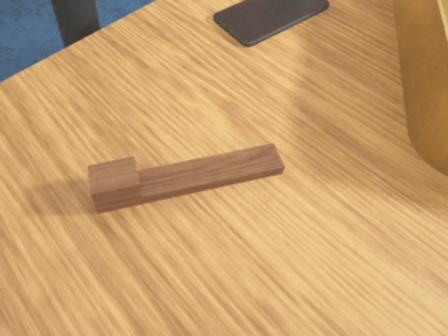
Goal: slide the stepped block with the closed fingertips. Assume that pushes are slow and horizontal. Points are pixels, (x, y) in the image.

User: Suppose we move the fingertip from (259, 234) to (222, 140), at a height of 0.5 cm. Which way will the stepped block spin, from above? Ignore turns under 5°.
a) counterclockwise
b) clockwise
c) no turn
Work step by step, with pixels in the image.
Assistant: In the image, it goes mostly up.
The center of mass is at (167, 178).
The push's line passes right of the center of mass.
Pushing up, right of the center of mass, turns it counterclockwise.
Answer: a
